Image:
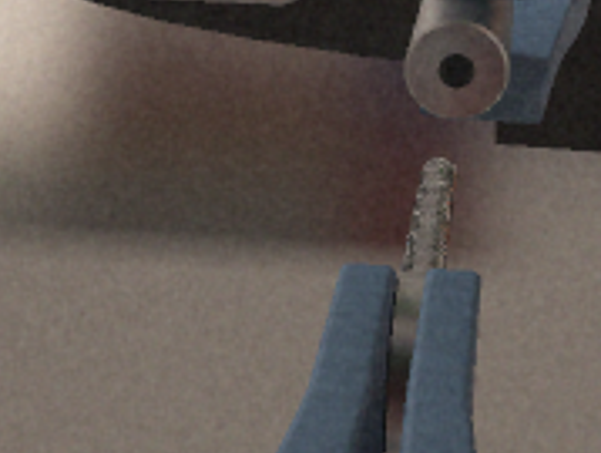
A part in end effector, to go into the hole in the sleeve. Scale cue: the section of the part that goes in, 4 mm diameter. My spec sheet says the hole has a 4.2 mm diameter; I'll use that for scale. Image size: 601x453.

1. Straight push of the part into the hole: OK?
No. Move the part 7 mm to the near side. Then push it straight in.
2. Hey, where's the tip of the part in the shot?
(439, 174)
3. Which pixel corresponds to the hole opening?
(456, 71)
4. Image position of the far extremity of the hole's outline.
(453, 88)
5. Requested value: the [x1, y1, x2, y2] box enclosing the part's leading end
[421, 157, 457, 190]
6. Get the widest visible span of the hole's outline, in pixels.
36
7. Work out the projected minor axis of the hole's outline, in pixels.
34
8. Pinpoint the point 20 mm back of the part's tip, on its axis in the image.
(423, 264)
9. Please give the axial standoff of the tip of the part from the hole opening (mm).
14
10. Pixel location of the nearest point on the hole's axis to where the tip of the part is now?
(448, 116)
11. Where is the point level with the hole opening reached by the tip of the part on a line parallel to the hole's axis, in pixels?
(448, 124)
